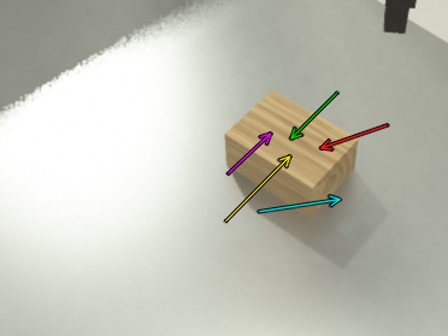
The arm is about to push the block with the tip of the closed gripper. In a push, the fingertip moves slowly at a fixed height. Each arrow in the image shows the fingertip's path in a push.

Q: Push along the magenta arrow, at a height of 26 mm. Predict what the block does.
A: It slides, and turns clockwise by about 35° (seen from above).
